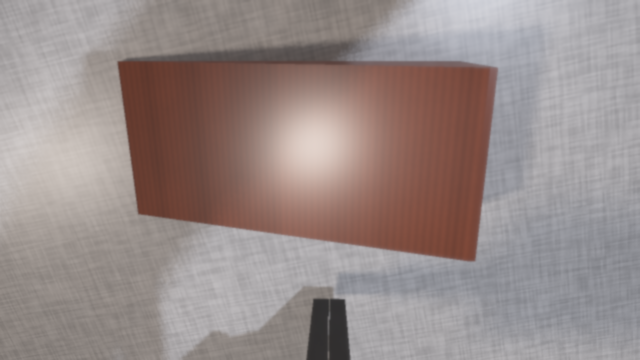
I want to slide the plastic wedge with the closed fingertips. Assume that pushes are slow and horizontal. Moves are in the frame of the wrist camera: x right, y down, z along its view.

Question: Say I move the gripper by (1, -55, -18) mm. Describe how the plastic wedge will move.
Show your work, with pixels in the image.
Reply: The push goes from (329, 307) to (334, 155).
In the image, it goes mostly up.
The center of mass is at (335, 149).
The push's line passes through the center of mass.
Pushing up, through the center of mass, slides it with almost no turn.
Answer: It slides along with almost no turn.
